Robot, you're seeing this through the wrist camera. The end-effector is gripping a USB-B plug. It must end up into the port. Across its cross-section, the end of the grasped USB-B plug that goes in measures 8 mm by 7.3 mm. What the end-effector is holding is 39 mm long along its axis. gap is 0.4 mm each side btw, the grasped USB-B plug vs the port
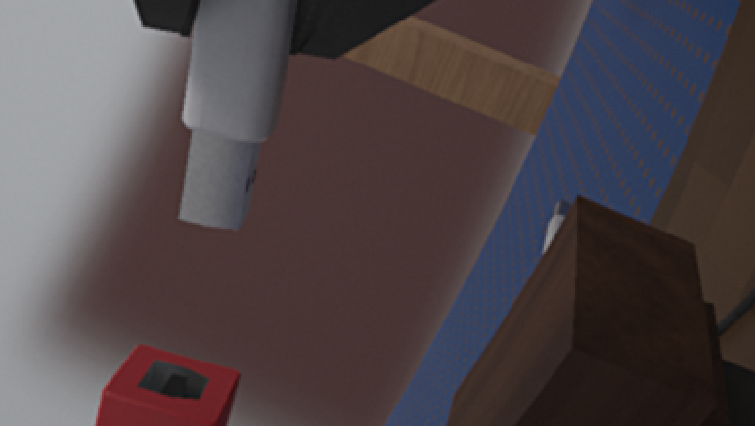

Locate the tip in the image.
(215, 215)

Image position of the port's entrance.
(175, 380)

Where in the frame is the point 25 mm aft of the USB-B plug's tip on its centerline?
(245, 21)

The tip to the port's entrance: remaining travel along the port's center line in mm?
22 mm

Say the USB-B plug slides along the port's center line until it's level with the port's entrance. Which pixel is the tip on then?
(181, 369)

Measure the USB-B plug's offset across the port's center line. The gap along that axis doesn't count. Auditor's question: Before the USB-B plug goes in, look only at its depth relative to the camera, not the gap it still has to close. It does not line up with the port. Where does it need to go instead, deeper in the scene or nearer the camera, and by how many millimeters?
Nearer the camera, 3 mm

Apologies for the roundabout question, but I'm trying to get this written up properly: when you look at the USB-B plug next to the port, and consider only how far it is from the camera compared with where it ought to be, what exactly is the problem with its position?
It's too far from the camera

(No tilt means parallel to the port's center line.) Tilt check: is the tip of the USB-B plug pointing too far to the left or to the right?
right

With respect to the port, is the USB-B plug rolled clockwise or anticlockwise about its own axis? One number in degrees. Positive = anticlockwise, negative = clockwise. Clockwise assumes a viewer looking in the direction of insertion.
-2

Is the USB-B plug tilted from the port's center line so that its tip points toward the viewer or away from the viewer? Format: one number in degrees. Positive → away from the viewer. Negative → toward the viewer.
5

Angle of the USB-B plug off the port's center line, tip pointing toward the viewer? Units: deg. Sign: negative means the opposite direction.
-5
